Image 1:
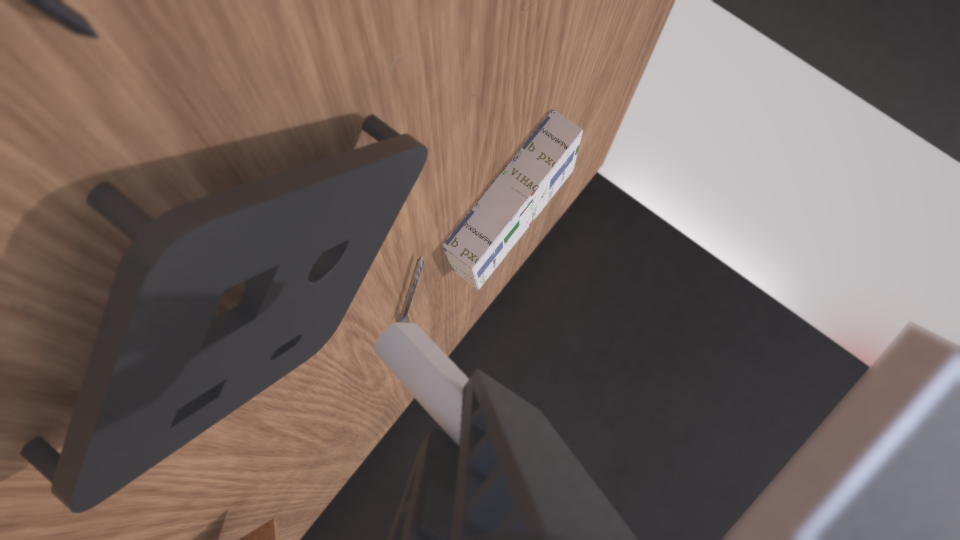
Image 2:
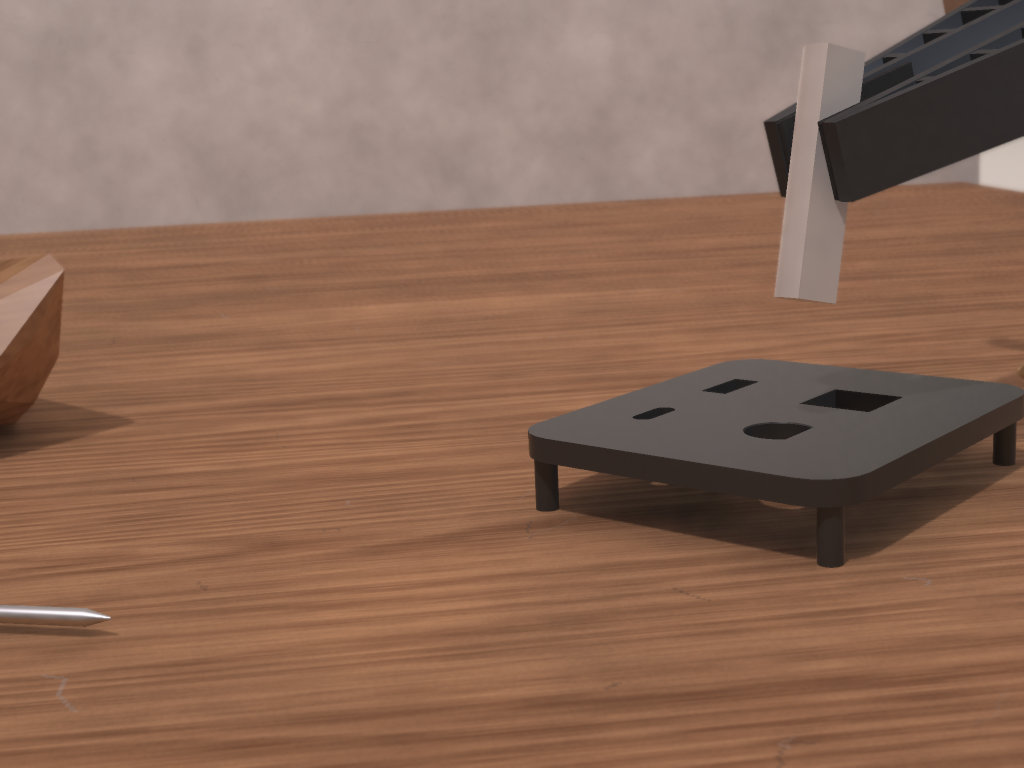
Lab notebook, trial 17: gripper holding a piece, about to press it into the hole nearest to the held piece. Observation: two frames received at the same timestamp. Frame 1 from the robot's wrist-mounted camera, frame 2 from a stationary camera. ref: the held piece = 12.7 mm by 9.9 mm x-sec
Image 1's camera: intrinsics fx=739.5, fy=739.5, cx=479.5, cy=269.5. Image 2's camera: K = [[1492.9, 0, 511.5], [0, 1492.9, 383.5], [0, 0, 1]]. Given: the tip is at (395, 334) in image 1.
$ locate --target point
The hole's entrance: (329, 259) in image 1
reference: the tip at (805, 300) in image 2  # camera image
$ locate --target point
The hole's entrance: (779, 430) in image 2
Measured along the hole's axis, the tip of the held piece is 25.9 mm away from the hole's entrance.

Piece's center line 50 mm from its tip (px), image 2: (833, 57)
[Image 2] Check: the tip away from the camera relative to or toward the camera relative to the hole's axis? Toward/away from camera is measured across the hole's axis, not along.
Away
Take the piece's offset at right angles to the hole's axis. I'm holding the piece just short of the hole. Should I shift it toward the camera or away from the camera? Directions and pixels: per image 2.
I should shift it toward the camera.
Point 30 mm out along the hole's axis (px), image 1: (424, 335)
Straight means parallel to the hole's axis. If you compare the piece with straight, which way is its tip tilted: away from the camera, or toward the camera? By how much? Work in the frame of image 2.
Toward the camera, 12 degrees
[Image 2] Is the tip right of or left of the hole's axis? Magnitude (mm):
Right, 5.3 mm
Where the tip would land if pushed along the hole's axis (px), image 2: (805, 422)
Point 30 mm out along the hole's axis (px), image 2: (778, 285)
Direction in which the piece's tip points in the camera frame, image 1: [-0.67, -0.65, 0.35]
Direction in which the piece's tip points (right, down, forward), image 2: [-0.11, 0.99, 0.03]
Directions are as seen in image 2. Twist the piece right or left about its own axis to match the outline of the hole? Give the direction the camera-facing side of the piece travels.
Right
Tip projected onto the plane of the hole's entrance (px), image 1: (310, 266)
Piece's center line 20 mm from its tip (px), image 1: (453, 396)
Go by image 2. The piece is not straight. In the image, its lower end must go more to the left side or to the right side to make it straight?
right
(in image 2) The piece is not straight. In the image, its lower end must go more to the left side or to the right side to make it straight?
right
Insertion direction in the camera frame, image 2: [0.04, 0.98, 0.21]
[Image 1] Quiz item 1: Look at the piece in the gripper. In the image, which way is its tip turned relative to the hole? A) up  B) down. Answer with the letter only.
A
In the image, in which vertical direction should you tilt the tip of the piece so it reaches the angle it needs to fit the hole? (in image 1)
Down
